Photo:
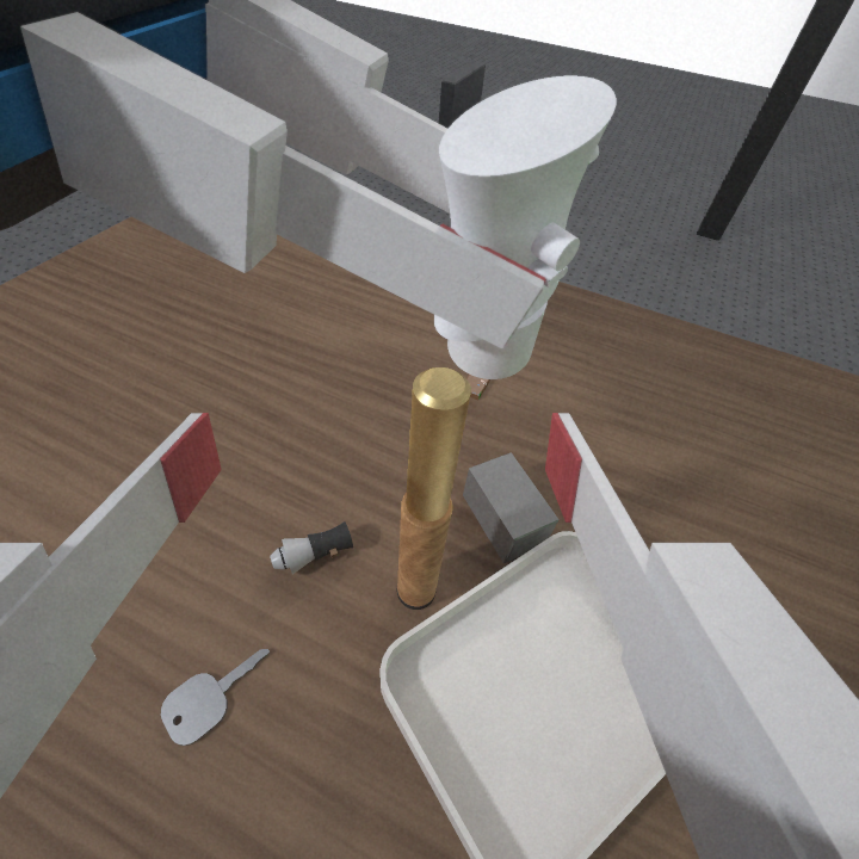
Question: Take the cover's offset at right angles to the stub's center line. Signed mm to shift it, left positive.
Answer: 12.2 mm

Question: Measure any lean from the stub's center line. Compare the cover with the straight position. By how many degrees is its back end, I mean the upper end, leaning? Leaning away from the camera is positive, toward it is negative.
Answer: -11°

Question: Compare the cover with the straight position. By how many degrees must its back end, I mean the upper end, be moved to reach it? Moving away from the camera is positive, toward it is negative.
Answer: +11°

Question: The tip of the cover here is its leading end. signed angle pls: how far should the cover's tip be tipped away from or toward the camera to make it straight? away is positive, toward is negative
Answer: -11°

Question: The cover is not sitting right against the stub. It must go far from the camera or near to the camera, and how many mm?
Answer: Near to the camera, by 17.5 mm.

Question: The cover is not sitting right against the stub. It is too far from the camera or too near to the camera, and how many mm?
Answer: Too far from the camera, by 17.5 mm.
